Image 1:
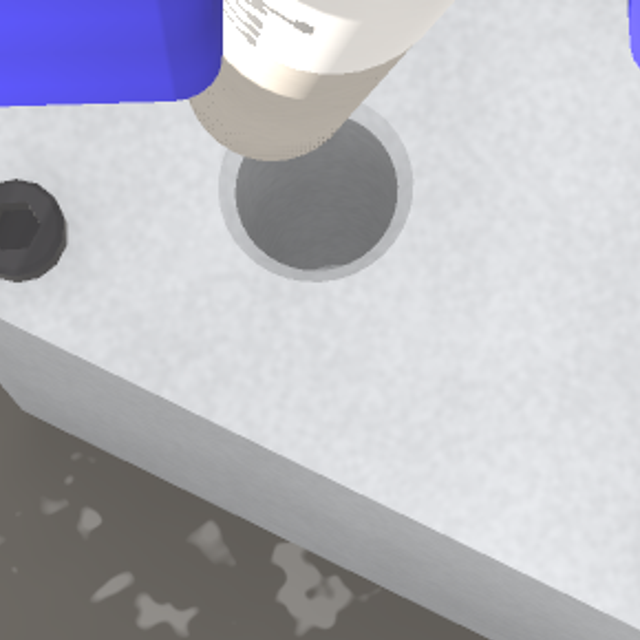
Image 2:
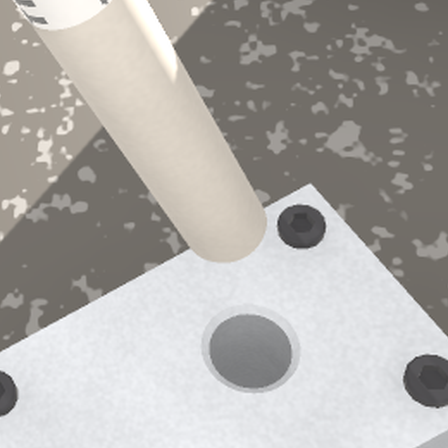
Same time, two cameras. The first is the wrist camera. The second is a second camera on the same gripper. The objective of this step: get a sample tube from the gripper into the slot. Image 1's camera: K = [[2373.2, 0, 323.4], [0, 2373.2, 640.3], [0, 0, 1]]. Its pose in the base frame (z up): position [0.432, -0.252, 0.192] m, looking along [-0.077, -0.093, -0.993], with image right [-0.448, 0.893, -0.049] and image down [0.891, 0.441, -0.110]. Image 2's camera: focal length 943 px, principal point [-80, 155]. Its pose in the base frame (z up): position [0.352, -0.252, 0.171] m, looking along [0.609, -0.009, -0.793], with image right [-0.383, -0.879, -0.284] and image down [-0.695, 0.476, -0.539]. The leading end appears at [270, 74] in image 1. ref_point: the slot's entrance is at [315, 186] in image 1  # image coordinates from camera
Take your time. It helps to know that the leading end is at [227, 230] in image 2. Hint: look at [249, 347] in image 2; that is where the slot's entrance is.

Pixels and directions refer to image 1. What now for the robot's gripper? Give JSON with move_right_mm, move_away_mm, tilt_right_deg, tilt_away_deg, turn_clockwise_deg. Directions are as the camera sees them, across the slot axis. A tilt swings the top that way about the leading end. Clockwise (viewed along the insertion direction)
{"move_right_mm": 1.4, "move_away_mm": 2.7, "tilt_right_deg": -4, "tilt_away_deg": 15, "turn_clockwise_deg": 0}
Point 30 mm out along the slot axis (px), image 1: [285, 13]
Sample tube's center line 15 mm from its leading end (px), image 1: [286, 38]
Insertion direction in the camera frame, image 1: [0.05, 0.11, 0.99]
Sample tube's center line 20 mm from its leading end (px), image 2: [166, 133]
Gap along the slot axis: 29 mm
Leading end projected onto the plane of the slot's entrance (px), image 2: [233, 331]
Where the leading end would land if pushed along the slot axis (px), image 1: [302, 230]
